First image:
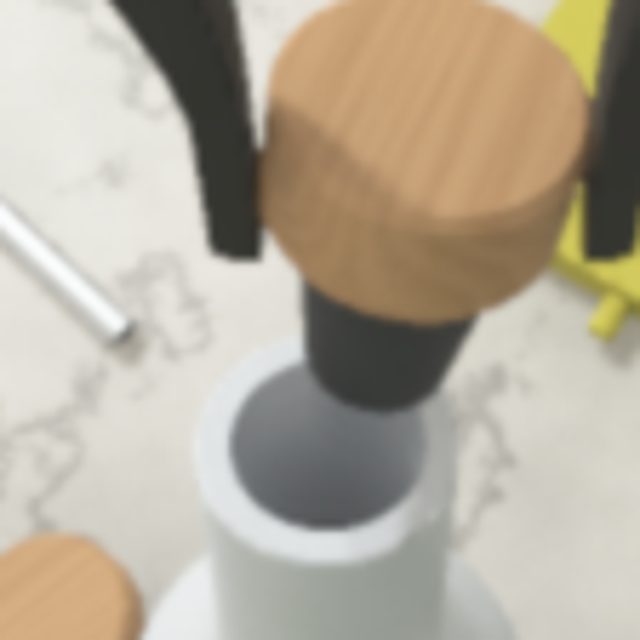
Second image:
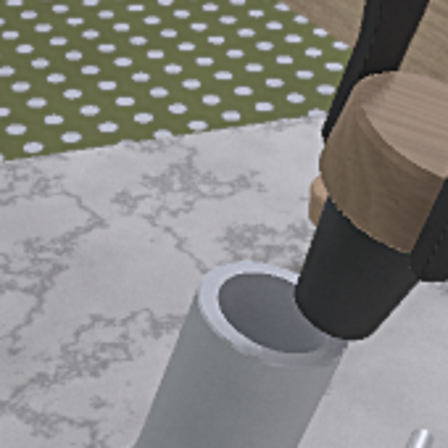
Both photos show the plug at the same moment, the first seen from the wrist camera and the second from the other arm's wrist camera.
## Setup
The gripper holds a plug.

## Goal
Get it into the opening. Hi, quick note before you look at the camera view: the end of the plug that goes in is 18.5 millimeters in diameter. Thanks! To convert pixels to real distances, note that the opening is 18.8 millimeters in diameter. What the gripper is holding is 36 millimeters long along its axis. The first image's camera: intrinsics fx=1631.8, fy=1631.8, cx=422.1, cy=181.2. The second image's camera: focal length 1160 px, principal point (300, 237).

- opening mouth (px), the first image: (328, 441)
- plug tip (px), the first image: (378, 348)
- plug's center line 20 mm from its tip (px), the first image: (406, 219)
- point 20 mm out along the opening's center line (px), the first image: (327, 321)
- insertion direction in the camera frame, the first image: [-0.04, 0.63, 0.77]
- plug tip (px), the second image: (336, 305)
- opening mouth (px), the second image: (275, 311)
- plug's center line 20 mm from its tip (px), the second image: (391, 211)
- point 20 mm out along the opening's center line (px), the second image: (320, 210)
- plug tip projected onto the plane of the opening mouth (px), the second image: (324, 331)
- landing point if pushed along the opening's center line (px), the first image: (376, 379)
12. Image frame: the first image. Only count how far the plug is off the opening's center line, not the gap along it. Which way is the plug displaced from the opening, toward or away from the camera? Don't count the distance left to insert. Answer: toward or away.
away
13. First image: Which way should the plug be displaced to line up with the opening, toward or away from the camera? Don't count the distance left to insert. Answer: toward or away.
toward
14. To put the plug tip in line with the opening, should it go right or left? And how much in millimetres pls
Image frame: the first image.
4.5 mm left
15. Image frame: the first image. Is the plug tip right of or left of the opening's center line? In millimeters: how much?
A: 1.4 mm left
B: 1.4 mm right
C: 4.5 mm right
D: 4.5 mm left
C
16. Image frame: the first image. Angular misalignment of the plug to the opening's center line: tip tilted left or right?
left
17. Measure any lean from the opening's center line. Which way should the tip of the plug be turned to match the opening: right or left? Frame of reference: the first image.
Right
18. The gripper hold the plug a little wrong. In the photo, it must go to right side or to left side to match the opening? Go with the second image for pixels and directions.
Left side
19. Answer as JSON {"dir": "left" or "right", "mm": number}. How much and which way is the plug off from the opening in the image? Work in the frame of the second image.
{"dir": "right", "mm": 8.3}
